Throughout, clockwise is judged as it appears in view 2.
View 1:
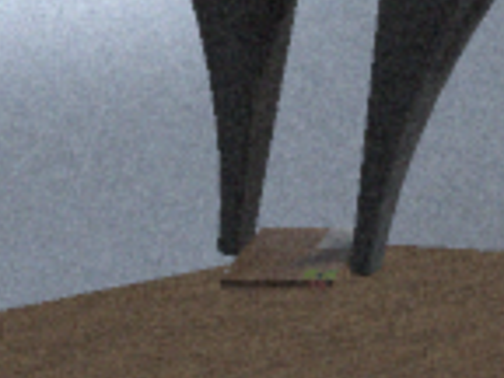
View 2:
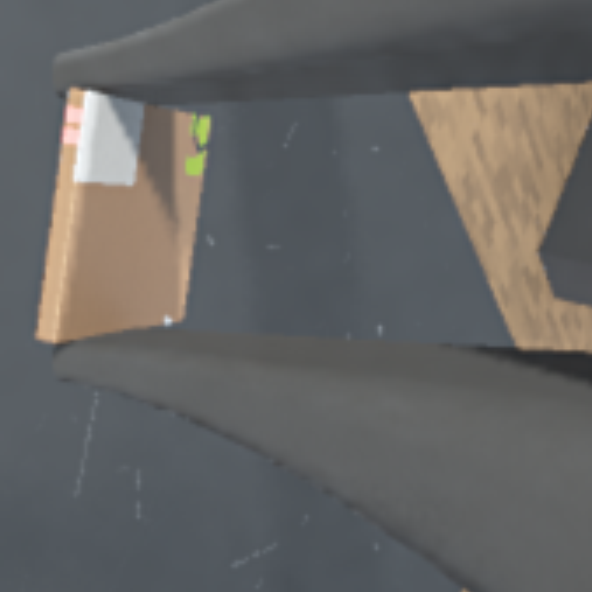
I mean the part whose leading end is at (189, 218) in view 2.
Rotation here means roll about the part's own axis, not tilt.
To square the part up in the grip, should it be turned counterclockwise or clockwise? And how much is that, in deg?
8° counterclockwise
